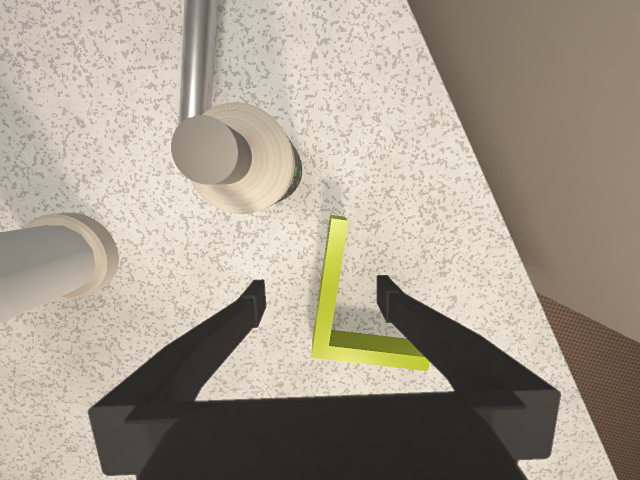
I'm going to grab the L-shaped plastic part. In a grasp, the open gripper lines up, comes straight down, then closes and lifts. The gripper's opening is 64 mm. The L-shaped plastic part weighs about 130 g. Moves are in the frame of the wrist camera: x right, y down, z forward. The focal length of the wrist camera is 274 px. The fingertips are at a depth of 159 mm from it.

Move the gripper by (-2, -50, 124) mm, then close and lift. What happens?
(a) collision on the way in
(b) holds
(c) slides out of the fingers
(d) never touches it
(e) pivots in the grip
b

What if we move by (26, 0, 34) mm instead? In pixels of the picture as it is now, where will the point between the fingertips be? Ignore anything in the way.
(357, 282)

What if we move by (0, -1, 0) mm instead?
(321, 288)
